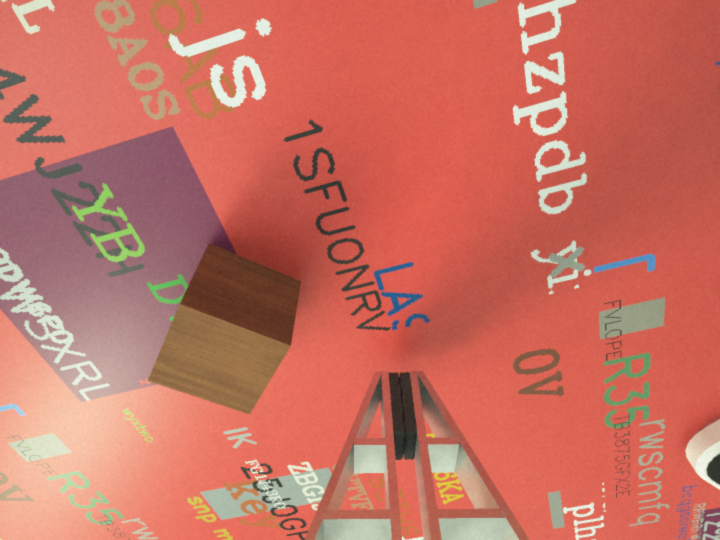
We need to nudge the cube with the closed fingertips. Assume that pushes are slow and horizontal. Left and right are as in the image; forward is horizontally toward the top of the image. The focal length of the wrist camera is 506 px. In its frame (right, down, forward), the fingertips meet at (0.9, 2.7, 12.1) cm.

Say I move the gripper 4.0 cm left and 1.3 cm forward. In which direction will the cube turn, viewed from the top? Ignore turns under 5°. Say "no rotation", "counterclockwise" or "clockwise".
clockwise

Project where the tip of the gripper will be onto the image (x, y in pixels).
(221, 346)

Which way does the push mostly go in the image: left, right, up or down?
left

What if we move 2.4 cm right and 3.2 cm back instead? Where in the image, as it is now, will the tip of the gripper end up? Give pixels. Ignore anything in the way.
(479, 467)
